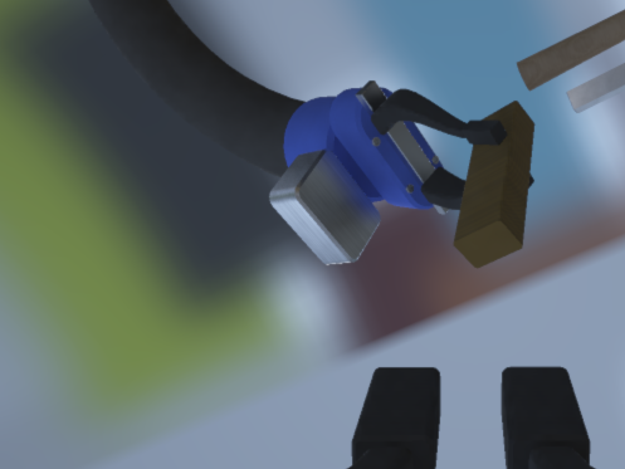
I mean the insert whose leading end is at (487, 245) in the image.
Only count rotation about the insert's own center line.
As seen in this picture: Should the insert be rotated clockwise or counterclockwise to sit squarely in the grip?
Clockwise

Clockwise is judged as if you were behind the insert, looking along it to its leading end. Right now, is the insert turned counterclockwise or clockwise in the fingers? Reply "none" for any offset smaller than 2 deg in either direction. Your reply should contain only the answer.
Clockwise
